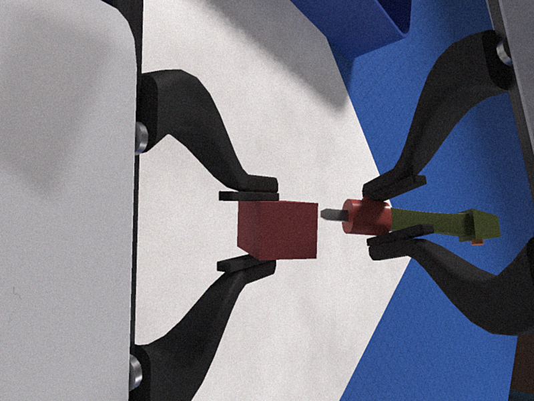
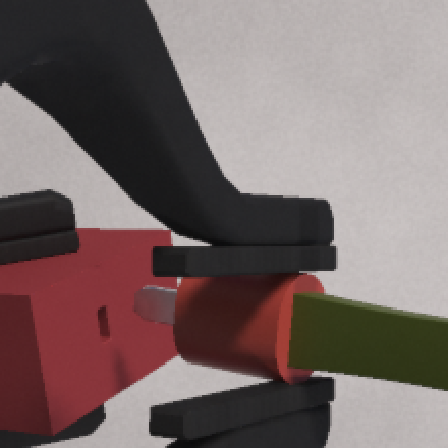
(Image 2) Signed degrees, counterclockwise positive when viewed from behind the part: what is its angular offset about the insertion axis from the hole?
-15
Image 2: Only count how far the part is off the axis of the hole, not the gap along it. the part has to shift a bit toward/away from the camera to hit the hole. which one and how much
away, 2 mm
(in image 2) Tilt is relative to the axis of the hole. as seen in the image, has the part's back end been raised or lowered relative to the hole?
it's been lowered.
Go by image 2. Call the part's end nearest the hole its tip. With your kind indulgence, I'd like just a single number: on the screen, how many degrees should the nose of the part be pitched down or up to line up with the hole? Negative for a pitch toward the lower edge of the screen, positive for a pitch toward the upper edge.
-5°
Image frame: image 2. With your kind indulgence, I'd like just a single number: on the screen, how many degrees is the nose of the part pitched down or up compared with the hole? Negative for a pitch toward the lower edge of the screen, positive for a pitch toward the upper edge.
+5°
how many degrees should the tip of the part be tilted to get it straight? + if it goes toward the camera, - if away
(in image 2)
+4°
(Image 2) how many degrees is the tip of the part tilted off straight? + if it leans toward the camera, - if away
-4°
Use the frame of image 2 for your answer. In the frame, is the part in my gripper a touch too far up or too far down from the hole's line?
up
